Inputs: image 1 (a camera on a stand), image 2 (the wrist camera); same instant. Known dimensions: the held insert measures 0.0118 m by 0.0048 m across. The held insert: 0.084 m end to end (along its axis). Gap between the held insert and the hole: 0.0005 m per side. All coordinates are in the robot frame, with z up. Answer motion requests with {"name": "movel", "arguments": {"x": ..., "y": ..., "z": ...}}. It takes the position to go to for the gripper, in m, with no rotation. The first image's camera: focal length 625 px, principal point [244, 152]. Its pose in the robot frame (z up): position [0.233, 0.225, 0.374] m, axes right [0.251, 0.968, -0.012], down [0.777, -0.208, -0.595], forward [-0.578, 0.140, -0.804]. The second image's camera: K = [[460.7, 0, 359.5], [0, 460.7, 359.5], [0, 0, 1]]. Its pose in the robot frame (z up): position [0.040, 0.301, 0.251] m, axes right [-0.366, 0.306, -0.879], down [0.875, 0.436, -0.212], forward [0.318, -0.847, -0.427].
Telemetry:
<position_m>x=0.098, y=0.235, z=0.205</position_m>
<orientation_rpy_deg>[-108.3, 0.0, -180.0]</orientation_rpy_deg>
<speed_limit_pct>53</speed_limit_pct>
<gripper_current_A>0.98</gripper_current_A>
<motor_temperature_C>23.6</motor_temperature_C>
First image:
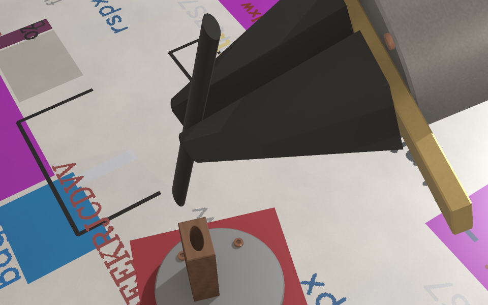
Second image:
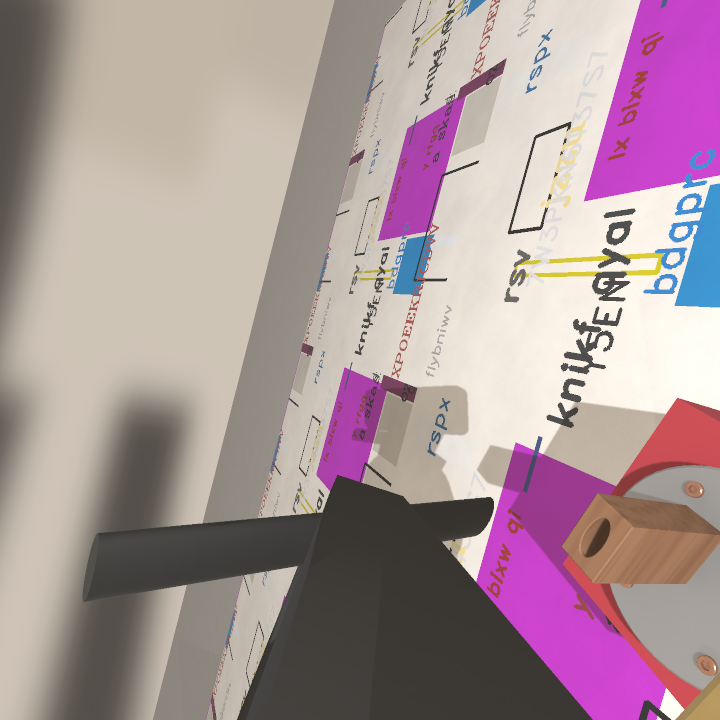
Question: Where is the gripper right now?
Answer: x=0.098, y=0.235, z=0.205
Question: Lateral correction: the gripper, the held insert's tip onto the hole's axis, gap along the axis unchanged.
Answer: {"name": "movel", "arguments": {"x": 0.098, "y": 0.239, "z": 0.205}}
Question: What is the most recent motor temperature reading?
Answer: 23.6 C
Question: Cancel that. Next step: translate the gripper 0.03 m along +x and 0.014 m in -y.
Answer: {"name": "movel", "arguments": {"x": 0.128, "y": 0.221, "z": 0.205}}
